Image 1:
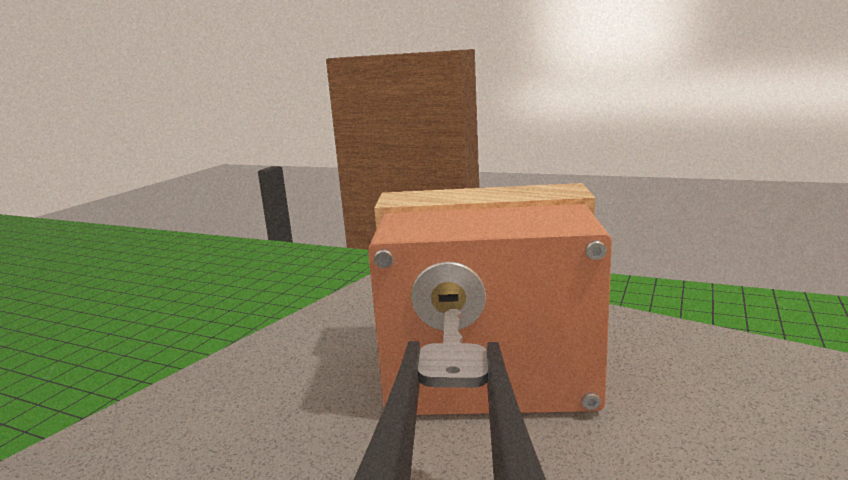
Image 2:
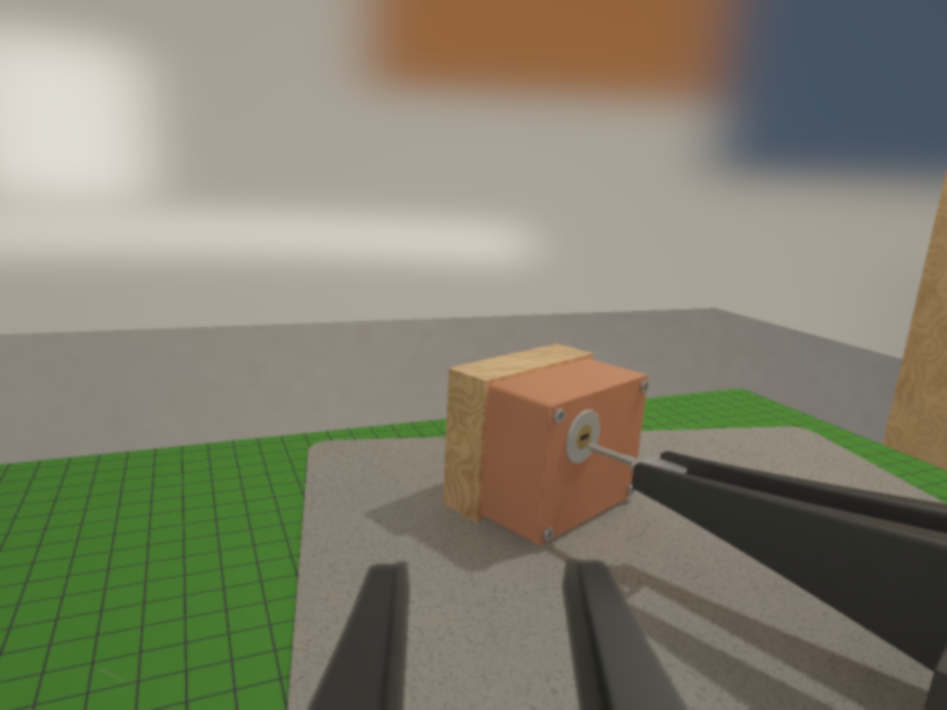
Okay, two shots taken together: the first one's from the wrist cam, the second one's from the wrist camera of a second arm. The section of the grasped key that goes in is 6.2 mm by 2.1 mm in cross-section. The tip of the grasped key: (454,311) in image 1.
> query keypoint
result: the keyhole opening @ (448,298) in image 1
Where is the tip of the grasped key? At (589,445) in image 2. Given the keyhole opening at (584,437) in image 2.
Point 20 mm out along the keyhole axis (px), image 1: (447,324)
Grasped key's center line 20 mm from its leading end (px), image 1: (453,338)
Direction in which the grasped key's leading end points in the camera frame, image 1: [0.06, -0.30, 0.95]
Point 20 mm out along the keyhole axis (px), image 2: (620,450)
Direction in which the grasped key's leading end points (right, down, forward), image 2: [-0.71, -0.20, 0.68]
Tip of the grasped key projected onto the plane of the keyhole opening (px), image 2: (585,444)
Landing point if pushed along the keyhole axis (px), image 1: (454,308)
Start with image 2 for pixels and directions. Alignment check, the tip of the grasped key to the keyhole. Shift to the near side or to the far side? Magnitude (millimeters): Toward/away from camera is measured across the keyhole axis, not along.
Near side, 3 mm
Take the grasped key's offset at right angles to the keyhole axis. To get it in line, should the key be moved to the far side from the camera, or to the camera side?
To the camera side, 3 mm.
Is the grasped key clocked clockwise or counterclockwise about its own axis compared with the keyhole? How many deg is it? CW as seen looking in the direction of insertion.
Clockwise, 2°
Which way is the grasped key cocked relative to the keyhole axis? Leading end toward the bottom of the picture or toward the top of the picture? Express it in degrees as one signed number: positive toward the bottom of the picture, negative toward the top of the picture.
1
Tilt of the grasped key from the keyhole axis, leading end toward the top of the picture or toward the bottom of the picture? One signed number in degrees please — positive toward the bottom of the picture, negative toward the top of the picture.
1
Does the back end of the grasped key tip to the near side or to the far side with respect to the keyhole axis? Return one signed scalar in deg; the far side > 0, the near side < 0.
0
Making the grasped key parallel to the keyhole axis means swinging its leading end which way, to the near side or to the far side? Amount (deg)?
0°
